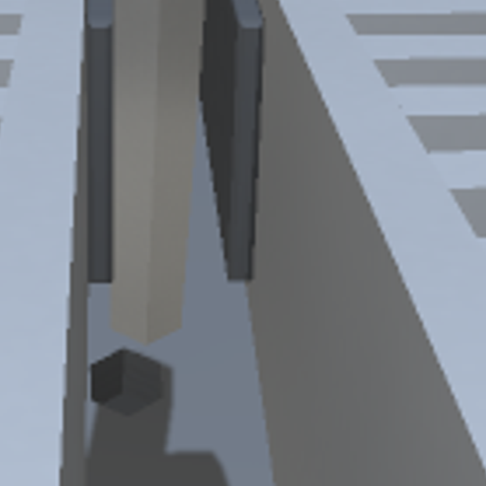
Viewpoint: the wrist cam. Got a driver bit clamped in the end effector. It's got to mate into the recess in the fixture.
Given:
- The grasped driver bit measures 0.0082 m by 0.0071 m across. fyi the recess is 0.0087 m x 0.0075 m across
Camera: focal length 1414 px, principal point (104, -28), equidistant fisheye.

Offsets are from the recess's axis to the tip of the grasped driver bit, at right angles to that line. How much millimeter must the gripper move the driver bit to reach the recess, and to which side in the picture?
1.7 mm to the left
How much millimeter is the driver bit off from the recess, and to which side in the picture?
1.7 mm to the right
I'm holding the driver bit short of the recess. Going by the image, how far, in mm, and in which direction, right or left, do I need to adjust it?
1.7 mm, left
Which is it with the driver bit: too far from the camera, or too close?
Too far from the camera, 3.0 mm.
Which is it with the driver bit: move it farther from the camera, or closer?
Move it closer to the camera, 3.0 mm.
